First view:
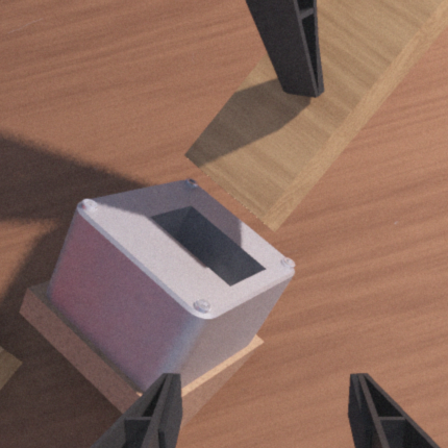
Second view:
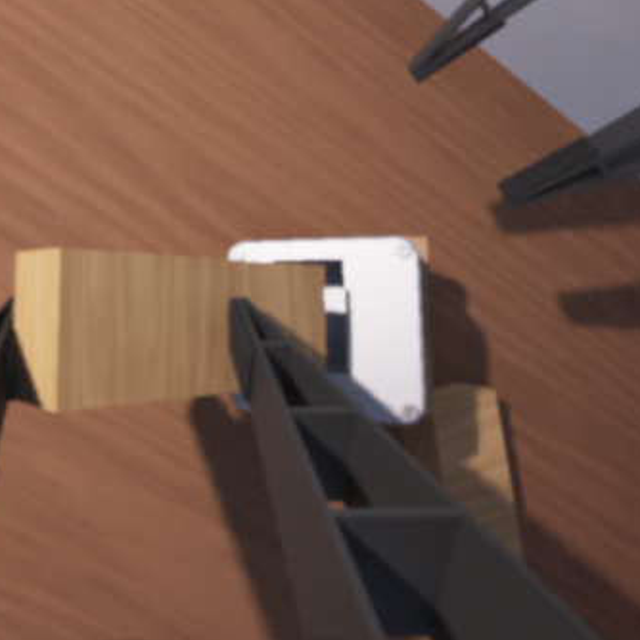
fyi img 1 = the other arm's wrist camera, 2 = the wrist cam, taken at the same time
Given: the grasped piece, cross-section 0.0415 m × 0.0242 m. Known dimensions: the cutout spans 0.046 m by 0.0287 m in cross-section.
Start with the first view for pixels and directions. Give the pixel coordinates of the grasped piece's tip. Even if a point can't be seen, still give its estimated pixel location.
(230, 194)
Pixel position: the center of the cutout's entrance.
(209, 243)
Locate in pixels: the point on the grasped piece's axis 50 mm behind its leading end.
(311, 96)
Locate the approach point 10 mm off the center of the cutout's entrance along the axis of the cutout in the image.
(219, 224)
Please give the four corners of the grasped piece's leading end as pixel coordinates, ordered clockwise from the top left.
(183, 155), (260, 220), (274, 232), (204, 172)
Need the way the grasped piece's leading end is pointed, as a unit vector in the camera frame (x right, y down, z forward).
[-0.64, 0.76, 0.10]
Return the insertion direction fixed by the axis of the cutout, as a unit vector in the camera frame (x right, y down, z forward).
[-0.45, 0.71, 0.54]
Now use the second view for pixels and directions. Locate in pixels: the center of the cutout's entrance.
(308, 315)
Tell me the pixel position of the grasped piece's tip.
(298, 321)
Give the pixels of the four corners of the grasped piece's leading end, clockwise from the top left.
(272, 267), (324, 265), (326, 381), (273, 374)
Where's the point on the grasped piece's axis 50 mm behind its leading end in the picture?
(201, 323)
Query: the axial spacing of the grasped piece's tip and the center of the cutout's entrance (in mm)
24 mm
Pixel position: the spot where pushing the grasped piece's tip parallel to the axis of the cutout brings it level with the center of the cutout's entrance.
(308, 319)
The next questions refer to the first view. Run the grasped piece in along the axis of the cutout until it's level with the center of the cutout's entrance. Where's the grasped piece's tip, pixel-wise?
(206, 241)
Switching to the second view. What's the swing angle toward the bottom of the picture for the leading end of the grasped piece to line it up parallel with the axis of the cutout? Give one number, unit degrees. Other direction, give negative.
-1
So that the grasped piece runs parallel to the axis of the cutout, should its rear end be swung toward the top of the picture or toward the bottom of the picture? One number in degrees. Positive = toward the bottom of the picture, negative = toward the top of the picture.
+1
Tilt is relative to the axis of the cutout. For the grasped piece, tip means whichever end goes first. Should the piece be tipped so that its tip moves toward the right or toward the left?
Its tip should move toward the left.
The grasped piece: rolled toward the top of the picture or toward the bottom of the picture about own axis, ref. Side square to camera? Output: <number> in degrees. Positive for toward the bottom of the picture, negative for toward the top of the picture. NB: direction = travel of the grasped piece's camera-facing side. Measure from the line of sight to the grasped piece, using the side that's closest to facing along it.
+3
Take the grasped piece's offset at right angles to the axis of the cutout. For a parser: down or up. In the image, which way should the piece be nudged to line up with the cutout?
up
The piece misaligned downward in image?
Yes
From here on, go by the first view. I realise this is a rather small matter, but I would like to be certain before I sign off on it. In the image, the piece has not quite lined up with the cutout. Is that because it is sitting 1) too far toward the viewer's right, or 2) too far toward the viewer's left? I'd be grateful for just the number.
2
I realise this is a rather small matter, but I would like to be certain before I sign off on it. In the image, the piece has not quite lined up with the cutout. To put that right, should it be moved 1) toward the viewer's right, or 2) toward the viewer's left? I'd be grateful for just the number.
1
